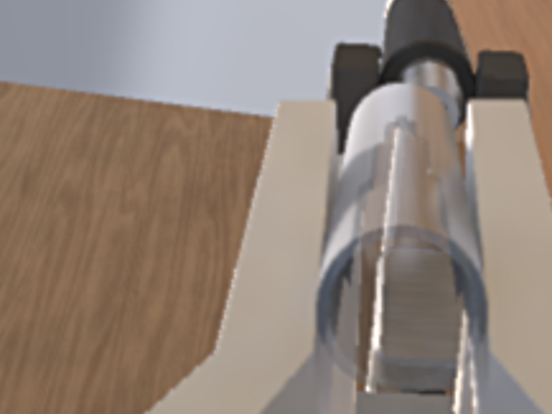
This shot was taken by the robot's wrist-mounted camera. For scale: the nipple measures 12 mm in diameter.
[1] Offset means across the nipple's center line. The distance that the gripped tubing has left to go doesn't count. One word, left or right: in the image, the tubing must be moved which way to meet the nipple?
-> right
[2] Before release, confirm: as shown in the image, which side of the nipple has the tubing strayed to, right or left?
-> Left
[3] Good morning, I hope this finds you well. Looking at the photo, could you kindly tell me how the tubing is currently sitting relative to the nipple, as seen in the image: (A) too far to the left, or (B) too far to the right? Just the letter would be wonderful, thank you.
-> A
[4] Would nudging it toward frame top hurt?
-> Yes
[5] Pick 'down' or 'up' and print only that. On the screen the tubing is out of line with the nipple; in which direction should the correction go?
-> down
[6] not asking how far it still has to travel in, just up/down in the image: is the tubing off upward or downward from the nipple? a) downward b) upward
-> b
